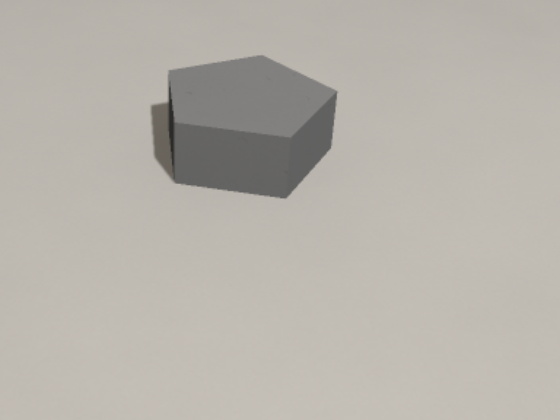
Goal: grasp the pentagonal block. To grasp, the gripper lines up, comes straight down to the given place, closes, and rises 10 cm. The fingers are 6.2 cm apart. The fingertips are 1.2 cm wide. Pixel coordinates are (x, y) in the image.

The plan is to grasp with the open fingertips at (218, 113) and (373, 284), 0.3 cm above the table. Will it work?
No
